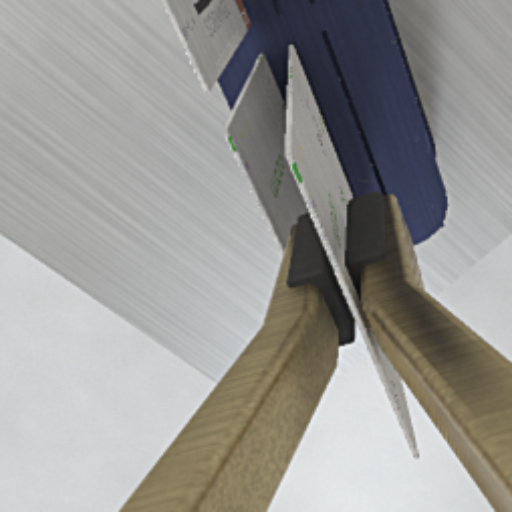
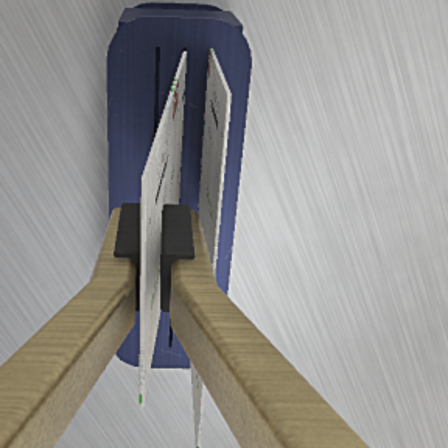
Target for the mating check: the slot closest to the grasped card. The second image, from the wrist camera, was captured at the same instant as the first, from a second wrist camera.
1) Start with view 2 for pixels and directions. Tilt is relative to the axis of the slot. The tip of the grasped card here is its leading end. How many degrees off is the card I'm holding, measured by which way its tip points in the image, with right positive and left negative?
7°

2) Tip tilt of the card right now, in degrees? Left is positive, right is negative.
-7°

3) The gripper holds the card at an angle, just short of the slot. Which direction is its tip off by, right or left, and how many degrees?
Right, 7 degrees

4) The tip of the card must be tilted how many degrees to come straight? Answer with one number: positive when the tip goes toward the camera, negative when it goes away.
-2°

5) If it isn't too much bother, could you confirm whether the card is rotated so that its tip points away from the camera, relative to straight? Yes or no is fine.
No

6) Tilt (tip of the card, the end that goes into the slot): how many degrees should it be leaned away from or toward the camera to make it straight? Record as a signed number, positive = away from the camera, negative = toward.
2°
